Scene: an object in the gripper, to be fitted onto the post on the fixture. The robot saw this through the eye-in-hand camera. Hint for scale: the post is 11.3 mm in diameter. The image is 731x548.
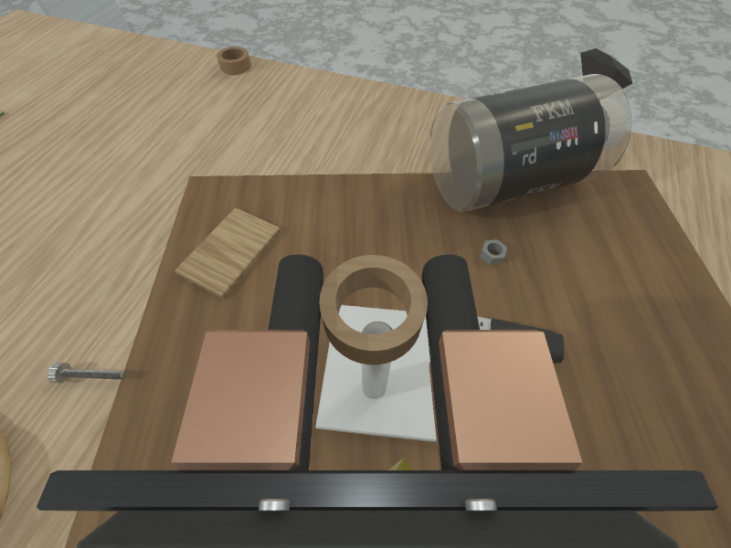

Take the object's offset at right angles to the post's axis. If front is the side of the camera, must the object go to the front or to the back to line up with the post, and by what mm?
To the back, 2.3 mm.
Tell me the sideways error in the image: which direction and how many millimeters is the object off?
Left, 1.9 mm
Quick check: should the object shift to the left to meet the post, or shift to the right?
It should shift to the right.
